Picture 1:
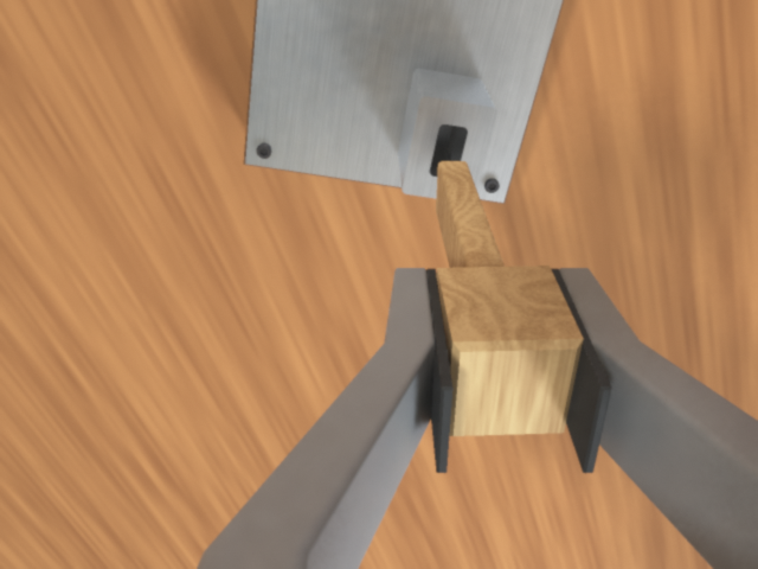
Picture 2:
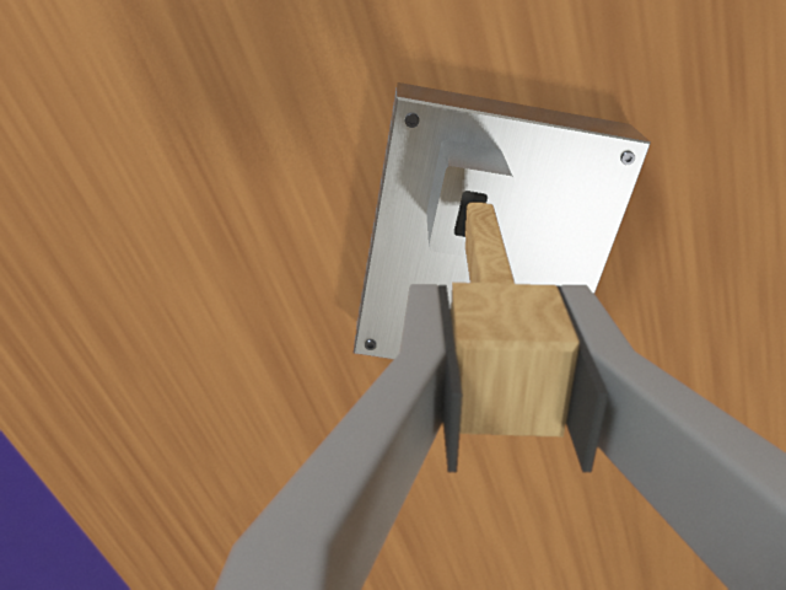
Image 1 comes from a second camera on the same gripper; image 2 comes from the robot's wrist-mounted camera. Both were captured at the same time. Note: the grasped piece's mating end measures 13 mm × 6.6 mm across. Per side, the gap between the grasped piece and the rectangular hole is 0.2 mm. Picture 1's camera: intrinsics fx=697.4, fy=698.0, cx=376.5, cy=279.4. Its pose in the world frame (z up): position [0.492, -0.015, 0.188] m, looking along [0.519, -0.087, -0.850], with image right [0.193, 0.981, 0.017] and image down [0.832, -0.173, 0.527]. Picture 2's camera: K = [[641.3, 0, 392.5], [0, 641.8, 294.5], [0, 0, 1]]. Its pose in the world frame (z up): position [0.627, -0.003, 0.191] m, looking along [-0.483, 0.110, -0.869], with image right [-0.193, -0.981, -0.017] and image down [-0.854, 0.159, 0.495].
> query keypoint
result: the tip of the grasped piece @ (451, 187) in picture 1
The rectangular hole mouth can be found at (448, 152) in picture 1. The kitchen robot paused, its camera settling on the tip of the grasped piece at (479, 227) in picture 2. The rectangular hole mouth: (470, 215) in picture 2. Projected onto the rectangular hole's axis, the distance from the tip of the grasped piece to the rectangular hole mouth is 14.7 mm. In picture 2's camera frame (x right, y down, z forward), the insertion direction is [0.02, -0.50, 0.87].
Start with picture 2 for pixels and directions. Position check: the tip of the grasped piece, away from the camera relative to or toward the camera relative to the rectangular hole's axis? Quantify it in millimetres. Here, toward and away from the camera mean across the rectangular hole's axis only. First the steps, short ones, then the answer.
Picture 2: tip at (479, 227), rectangular hole at (470, 215)
Picture 1: tip at (451, 187), rectangular hole at (448, 152)
Let g be the gap along the axis, d the offset away from picture 2's camera, and s the offset to the right in picture 2
s ≈ 1.4 mm
In picture 2 it looks 3.6 mm out along the axis: 0.4 g + 0.92 d - 0.01 s = 3.6
In picture 1 it looks 7.8 mm out along the axis: 0.38 g - 0.92 d - 0.03 s = 7.8
Solving: g = 14.7 mm, d = -2.5 mm
Final answer: 2.5 mm toward

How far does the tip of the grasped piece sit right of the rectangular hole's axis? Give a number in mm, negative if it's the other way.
1.4

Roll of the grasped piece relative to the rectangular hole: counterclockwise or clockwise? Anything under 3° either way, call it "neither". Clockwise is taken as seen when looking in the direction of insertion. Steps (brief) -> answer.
Across its tip, its midline runs from (465, 227) to (492, 228)
Matched to the rectangular hole, that would run from (466, 225) to (492, 230)
So it's rolled about 10° counterclockwise
Final answer: Counterclockwise

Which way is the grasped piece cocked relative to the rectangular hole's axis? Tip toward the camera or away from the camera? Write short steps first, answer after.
If it were straight, the grasped piece would be seen about 25° from end-on
It's seen about 23° from end-on
Its back end leans 25 - 23 = 2° toward the camera, so its tip points away from the camera
Final answer: Away
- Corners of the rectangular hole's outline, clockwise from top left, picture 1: (440, 123), (469, 128), (456, 179), (428, 175)
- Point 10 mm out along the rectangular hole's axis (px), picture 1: (452, 168)
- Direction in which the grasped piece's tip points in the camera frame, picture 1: [-0.04, -0.55, 0.84]
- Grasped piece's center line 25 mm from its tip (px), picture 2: (488, 272)
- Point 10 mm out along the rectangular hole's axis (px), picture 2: (474, 230)
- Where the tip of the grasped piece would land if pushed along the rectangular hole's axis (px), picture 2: (473, 205)
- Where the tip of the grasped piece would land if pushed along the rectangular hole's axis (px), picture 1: (444, 162)

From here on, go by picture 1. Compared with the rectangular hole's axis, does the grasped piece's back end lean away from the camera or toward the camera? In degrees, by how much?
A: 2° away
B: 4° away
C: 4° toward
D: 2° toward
A

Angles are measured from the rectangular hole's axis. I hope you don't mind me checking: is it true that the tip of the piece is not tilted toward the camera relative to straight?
No
